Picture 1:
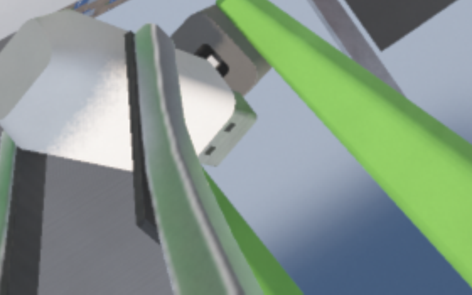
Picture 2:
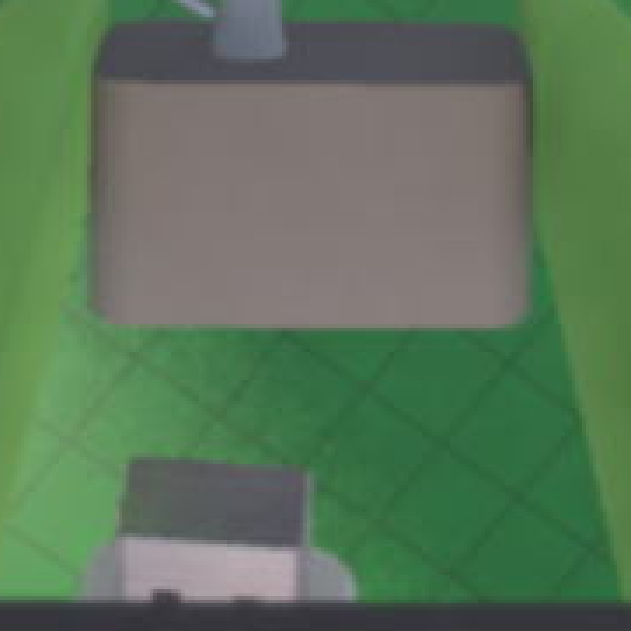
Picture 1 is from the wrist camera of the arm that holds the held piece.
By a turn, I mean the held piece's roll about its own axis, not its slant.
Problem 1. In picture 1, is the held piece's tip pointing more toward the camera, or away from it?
away
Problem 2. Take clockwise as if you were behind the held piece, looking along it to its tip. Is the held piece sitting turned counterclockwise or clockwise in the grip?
counterclockwise
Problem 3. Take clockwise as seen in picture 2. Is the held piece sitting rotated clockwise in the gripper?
yes
